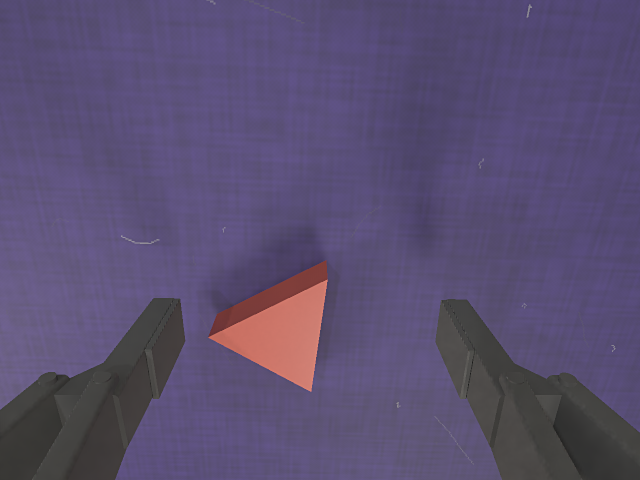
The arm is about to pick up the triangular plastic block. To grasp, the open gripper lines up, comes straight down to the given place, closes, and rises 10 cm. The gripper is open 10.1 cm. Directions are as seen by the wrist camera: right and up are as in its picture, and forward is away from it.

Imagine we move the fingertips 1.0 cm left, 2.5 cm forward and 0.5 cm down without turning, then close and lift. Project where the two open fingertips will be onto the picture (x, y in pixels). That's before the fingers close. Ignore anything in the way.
(178, 320) and (401, 320)

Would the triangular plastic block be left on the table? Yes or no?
No
